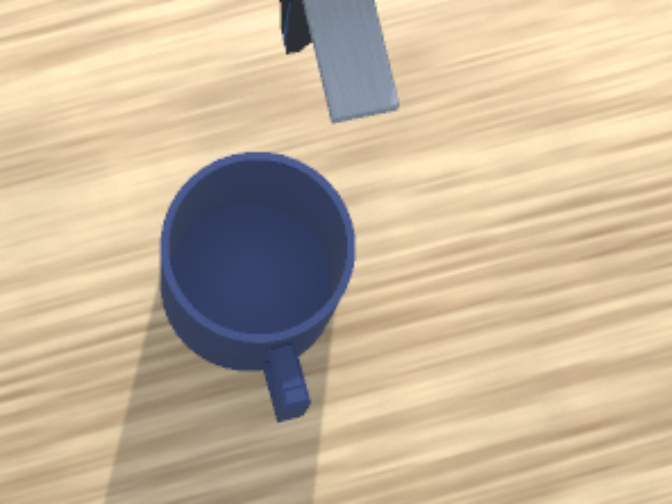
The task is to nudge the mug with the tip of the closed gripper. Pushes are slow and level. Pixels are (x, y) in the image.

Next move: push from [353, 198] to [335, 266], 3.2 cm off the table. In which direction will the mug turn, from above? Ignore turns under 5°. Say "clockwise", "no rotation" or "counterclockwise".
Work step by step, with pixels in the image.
In the image, it goes mostly down.
The center of mass is at [255, 281].
The push's line passes right of the center of mass.
Pushing down, right of the center of mass, turns it clockwise.
Answer: clockwise
